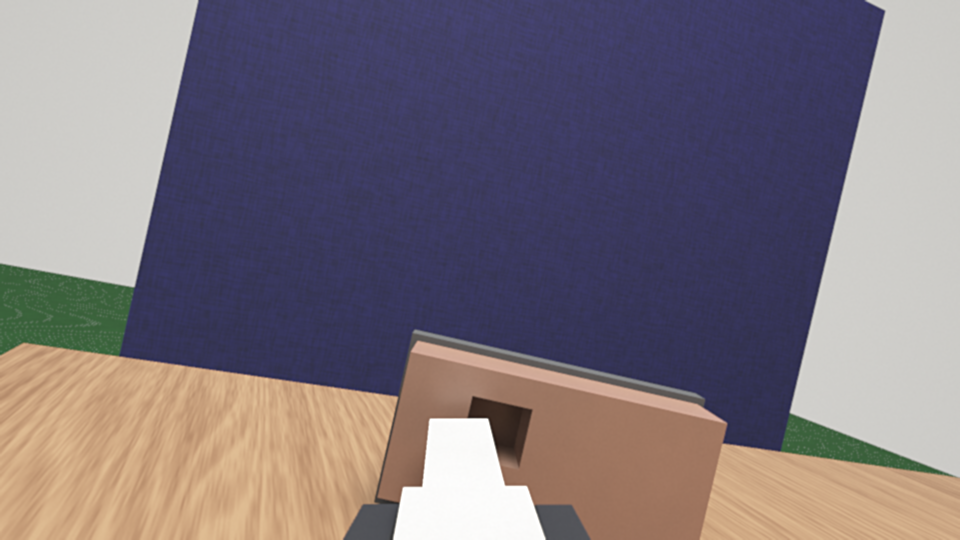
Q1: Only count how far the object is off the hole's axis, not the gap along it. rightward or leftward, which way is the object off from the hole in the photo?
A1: leftward
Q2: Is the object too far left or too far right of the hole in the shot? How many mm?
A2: Left, 9.9 mm
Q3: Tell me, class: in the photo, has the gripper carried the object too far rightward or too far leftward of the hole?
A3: It has carried it too far leftward.
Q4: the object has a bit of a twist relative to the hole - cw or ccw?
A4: ccw
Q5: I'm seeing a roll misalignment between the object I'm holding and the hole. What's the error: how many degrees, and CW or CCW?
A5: 12° CCW
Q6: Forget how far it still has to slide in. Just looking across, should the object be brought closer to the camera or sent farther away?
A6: closer
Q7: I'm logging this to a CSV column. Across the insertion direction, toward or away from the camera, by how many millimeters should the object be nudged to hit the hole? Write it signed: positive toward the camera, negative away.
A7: 0.8
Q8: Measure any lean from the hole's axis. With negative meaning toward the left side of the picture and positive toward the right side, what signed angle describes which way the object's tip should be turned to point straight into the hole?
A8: +2°
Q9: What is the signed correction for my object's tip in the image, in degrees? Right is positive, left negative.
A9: 2°
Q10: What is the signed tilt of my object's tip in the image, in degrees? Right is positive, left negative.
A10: -2°
